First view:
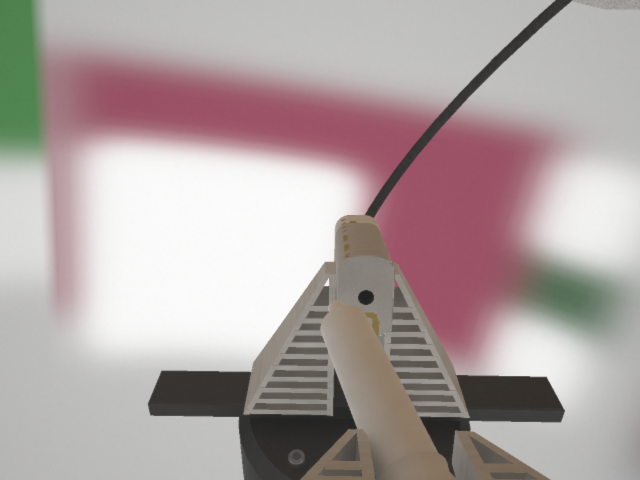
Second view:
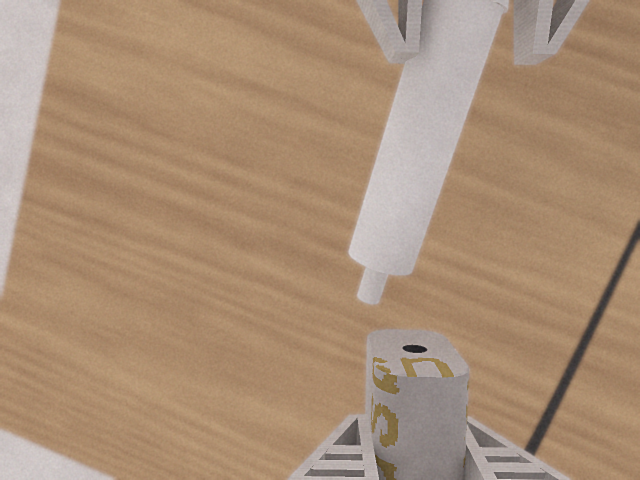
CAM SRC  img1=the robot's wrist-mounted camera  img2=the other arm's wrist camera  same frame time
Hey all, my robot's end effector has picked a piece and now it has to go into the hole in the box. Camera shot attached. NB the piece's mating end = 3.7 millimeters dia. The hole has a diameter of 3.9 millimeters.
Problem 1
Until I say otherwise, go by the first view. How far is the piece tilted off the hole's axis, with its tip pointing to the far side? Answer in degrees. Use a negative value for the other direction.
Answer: -13.3

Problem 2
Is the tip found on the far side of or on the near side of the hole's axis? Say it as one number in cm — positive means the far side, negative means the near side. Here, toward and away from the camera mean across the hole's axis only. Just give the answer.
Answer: -0.21

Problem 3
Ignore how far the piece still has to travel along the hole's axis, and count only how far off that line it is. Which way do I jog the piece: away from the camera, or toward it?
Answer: away

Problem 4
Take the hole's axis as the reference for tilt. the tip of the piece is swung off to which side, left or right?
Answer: left
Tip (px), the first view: [335, 306]
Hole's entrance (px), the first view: [366, 297]
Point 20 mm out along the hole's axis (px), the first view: [373, 337]
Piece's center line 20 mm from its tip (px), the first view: [362, 366]
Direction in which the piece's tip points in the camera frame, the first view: [-0.23, -0.47, 0.85]
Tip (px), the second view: [367, 299]
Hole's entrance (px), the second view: [414, 348]
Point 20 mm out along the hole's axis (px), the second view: [419, 223]
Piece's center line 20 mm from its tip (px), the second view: [406, 179]
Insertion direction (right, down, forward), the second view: [-0.01, 0.99, 0.12]
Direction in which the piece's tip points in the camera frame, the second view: [-0.26, 0.92, 0.31]
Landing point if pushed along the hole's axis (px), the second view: [366, 345]
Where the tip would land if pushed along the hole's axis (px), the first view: [335, 293]

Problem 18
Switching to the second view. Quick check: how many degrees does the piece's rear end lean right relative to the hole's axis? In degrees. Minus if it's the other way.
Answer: 15.7

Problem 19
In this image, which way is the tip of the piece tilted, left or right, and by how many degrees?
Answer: Left, 15.7 degrees
